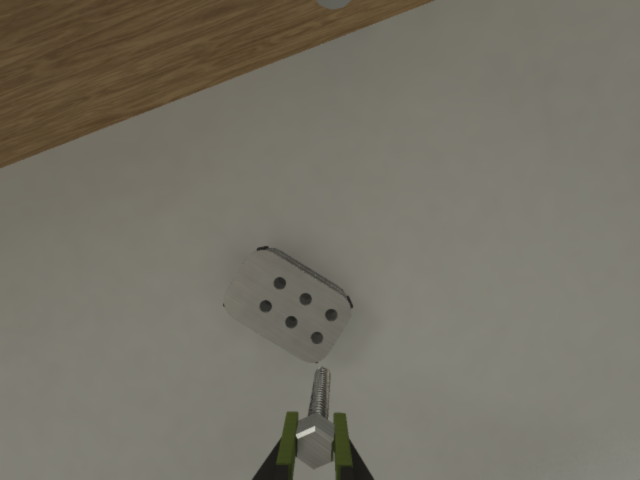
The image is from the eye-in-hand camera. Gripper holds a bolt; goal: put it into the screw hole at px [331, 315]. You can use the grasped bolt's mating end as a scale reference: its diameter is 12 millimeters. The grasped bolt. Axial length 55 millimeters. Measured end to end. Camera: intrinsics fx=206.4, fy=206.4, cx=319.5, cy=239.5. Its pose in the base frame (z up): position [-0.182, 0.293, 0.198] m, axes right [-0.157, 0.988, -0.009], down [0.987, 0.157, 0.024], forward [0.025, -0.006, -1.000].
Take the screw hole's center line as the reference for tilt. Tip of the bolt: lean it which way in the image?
Left
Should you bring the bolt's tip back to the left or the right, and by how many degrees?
The left, 5°
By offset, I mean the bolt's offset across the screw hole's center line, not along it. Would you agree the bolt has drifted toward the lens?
No
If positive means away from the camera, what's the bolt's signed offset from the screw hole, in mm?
+24.2 mm
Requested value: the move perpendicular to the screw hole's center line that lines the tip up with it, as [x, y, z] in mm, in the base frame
[-25.7, 4.6, 0.0]
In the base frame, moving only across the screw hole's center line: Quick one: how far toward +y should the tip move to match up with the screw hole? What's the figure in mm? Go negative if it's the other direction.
4.6
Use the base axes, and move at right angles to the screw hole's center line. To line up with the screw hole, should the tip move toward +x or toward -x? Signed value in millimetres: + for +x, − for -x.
-25.7
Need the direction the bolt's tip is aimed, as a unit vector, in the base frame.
[-0.01, 0.08, -1.00]
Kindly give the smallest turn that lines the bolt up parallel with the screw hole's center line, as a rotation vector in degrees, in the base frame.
[-5, -1, 0]
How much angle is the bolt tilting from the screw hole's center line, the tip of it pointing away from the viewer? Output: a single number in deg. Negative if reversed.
0
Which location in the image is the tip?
(322, 374)
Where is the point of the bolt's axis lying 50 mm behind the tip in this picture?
(315, 440)
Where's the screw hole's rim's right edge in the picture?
(337, 314)
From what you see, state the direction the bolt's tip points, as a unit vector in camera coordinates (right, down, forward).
[0.09, -0.02, 1.00]
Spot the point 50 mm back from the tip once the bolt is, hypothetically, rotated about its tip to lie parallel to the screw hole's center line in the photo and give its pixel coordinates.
(323, 441)
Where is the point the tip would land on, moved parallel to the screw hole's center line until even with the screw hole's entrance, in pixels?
(322, 339)
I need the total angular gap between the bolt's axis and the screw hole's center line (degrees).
5 degrees
